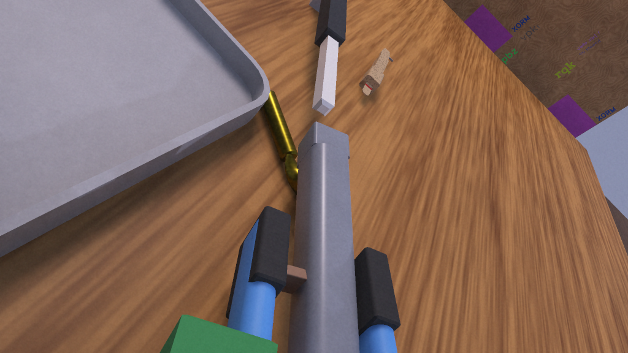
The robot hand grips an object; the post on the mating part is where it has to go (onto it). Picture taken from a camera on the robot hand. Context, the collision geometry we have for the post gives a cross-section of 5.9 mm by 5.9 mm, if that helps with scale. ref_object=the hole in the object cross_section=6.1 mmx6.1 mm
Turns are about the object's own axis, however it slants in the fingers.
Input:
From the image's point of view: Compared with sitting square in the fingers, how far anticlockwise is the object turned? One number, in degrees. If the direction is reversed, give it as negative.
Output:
+1
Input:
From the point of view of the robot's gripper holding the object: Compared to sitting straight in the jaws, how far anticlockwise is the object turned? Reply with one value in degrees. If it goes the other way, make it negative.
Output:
+1
